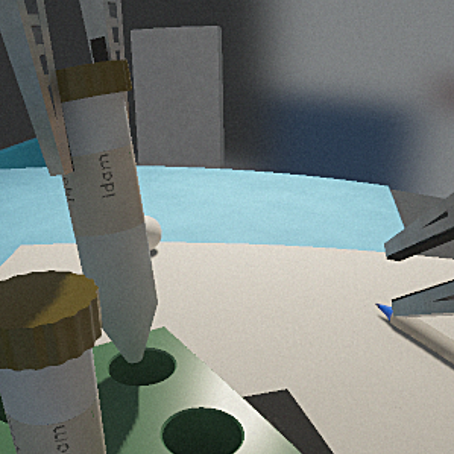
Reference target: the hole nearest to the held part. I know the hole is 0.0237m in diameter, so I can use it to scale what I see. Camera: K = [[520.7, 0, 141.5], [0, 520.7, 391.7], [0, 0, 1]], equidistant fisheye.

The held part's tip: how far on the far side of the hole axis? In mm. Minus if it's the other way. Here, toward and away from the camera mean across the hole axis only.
1.4

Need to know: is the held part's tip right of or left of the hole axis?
Left

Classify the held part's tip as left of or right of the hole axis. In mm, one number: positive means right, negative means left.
-2.3

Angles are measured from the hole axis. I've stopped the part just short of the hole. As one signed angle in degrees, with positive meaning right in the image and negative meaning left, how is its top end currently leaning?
-5.7°

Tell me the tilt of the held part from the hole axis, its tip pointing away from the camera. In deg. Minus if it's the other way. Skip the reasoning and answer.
-3.3

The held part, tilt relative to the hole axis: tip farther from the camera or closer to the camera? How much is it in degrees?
Closer, 3.3°

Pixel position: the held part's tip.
(134, 359)

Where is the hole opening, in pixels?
(141, 365)

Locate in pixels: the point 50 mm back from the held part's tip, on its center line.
(108, 222)

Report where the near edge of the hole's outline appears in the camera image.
(143, 384)

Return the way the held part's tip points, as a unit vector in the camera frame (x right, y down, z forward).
[0.16, 0.83, 0.54]

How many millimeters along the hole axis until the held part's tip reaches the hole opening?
2.0 mm

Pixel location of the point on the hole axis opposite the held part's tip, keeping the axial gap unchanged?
(141, 360)
